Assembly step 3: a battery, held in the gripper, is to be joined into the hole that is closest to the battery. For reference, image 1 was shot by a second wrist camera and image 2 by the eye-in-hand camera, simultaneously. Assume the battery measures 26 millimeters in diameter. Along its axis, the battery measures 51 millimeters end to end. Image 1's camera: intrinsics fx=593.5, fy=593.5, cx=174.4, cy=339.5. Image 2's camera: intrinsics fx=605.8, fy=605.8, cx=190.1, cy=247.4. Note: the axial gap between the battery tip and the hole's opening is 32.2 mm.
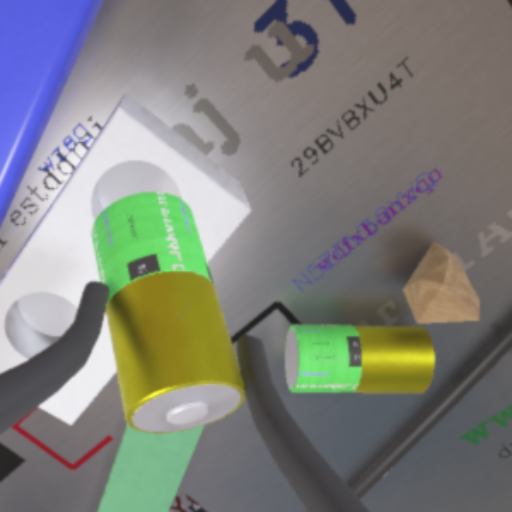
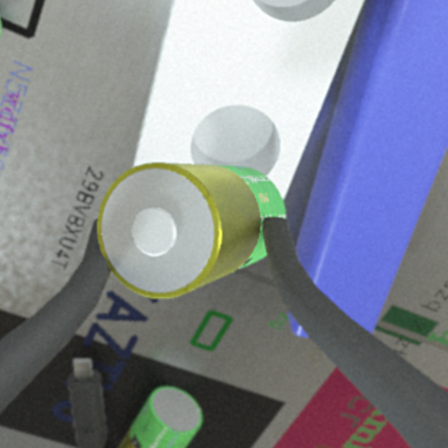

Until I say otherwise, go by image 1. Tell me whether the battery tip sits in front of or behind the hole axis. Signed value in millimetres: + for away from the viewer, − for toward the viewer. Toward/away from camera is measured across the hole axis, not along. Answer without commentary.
-5
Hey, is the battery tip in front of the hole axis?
yes
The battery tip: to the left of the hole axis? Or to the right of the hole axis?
right
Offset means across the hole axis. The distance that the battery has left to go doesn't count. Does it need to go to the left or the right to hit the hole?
left
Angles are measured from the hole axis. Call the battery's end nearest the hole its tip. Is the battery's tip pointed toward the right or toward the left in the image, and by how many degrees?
Toward the left, 16°
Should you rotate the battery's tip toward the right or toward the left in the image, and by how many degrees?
Toward the right, 16°
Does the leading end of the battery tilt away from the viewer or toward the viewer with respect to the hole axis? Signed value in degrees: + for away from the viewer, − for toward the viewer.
-30
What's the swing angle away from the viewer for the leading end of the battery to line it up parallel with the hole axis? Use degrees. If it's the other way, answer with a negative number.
30
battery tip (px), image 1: [142, 227]
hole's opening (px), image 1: [136, 206]
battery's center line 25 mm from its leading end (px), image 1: [163, 311]
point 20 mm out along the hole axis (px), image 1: [133, 228]
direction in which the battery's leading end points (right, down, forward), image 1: [-0.21, -0.86, 0.47]
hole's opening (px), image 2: [235, 148]
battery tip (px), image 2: [237, 215]
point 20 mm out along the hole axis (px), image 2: [240, 177]
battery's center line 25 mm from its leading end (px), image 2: [203, 222]
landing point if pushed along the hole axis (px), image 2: [230, 164]
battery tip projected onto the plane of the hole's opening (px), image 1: [146, 192]
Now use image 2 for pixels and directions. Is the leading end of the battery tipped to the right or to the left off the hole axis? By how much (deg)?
18° right
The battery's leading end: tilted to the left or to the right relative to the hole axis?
right
